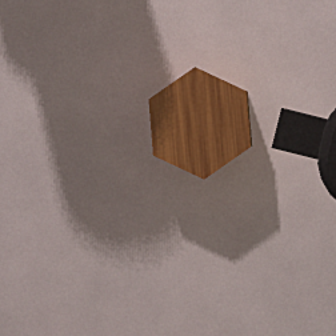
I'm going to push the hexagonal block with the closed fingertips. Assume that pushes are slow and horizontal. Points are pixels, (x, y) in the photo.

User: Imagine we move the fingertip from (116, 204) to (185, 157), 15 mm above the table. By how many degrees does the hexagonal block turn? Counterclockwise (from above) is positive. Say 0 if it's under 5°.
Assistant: 12
